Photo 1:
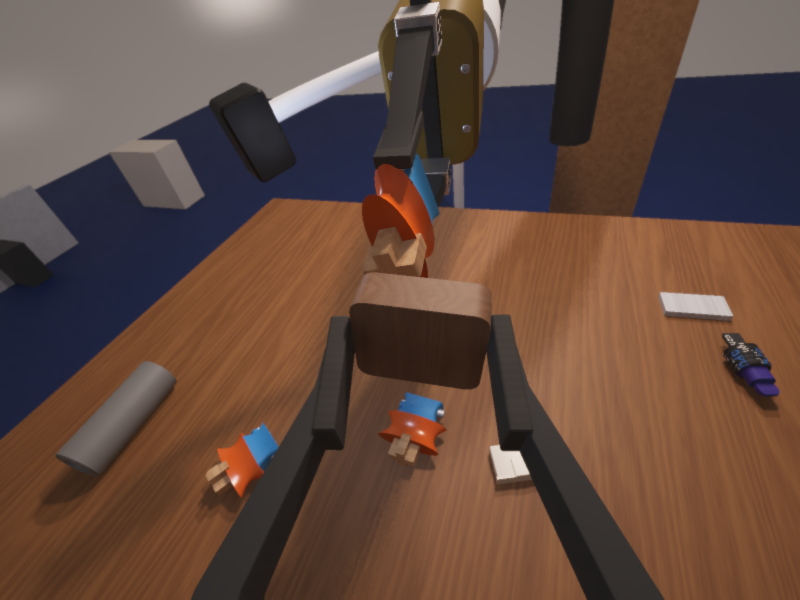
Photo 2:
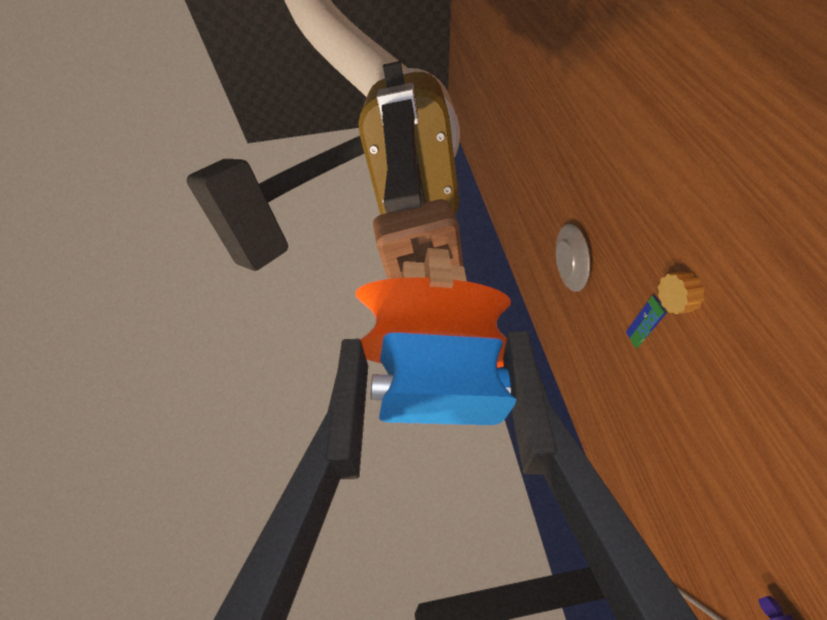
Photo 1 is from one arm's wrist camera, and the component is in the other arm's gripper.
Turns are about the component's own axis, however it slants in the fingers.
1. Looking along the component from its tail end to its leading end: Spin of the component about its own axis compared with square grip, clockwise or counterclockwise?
clockwise
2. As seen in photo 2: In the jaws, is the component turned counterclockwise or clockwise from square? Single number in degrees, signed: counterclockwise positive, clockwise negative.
-12
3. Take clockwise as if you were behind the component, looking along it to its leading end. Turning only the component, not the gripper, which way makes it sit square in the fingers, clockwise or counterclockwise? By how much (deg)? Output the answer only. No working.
12 degrees counterclockwise
